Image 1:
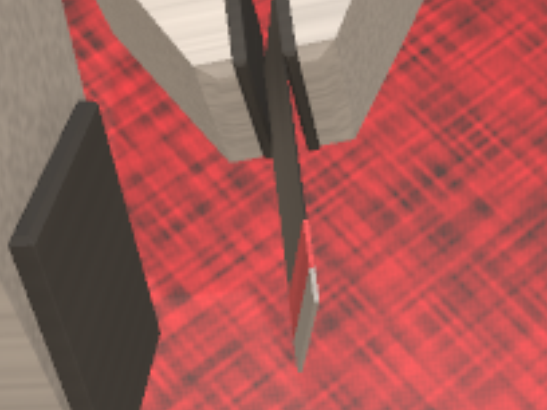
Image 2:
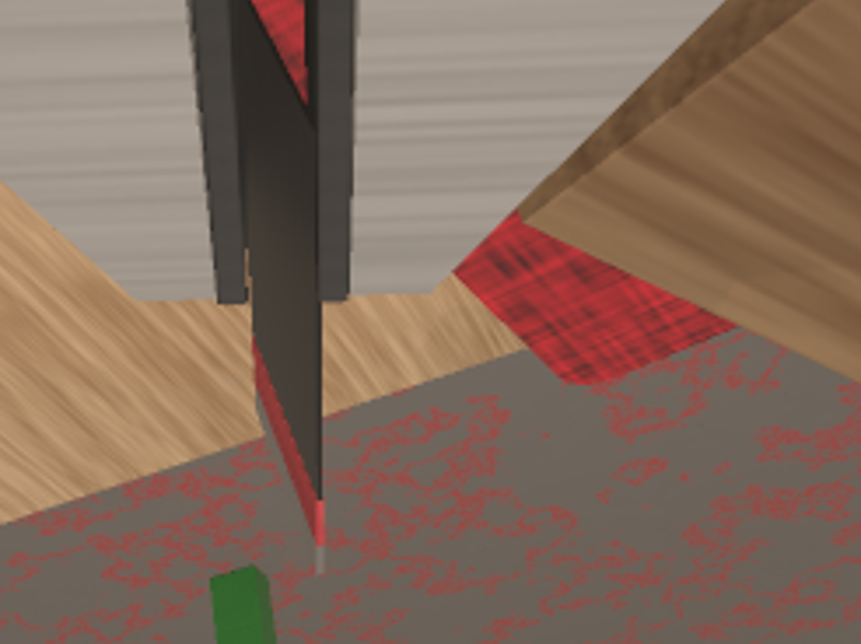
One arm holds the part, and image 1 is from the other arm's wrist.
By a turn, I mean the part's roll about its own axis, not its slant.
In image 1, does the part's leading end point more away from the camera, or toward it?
toward

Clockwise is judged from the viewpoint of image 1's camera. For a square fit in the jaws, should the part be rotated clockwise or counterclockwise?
counterclockwise
